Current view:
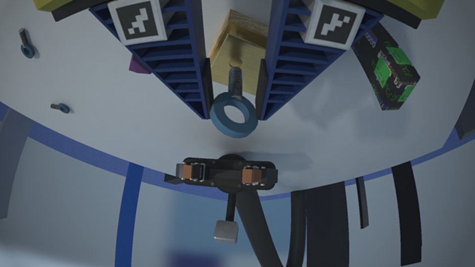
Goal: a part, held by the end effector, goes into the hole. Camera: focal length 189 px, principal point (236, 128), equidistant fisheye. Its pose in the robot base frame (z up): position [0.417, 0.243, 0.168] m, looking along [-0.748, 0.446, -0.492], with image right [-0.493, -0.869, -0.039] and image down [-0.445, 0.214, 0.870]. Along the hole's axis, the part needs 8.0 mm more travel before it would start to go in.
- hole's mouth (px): (235, 63)
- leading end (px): (235, 71)
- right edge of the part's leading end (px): (242, 71)
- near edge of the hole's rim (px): (235, 57)
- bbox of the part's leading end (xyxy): [229, 66, 241, 76]
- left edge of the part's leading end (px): (229, 71)
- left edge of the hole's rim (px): (228, 63)
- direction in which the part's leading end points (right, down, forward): [0.01, -0.84, 0.55]
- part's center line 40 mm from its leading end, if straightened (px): (234, 126)
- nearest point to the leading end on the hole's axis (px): (235, 71)
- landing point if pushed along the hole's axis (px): (235, 63)

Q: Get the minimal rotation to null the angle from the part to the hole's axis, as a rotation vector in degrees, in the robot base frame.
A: [0, 0, 0]

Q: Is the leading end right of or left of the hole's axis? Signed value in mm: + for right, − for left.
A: 0

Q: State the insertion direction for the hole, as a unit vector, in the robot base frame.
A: [-0.04, 0.06, -1.00]
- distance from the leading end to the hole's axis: 0 mm
